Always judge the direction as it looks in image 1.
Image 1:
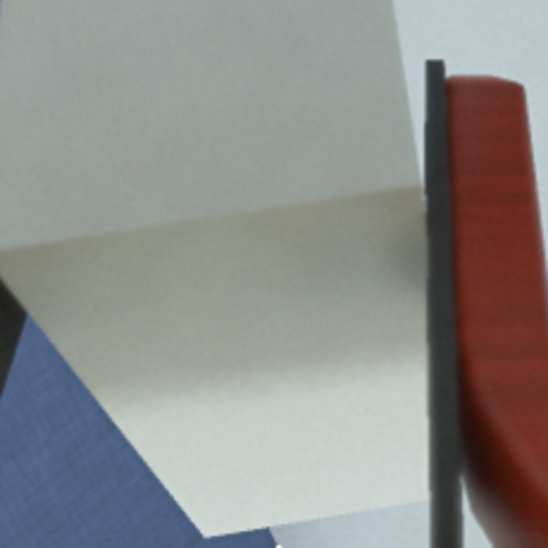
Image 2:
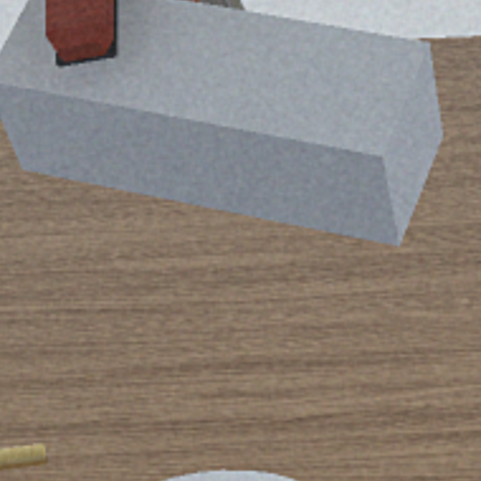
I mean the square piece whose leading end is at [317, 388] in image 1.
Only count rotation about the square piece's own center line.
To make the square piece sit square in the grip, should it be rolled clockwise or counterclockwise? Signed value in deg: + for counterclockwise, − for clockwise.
-8
